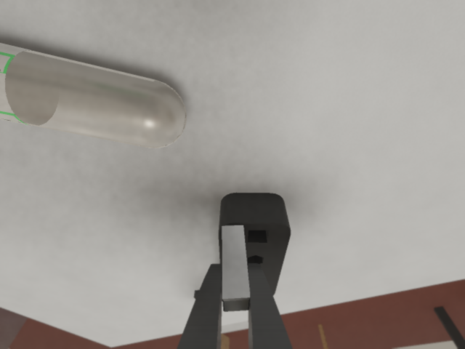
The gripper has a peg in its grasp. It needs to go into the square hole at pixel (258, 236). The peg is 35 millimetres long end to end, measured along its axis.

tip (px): x=232, y=231
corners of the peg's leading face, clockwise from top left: x=223, y=225, x=242, y=225, x=241, y=236, x=223, y=237
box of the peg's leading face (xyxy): [223, 225, 242, 237]
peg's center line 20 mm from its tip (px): x=234, y=268
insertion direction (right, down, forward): [-0.01, -0.63, 0.77]
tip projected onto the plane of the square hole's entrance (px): x=232, y=228
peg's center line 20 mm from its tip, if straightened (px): x=232, y=269
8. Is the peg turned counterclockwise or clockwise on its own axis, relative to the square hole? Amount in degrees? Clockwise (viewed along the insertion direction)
1 degree counterclockwise
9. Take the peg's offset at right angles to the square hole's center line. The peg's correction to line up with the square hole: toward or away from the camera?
Away
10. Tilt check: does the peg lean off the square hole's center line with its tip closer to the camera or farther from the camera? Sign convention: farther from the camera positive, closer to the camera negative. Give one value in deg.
1
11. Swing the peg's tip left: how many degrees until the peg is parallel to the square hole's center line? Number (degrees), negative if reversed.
-3
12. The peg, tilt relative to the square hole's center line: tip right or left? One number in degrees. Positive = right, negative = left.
-3
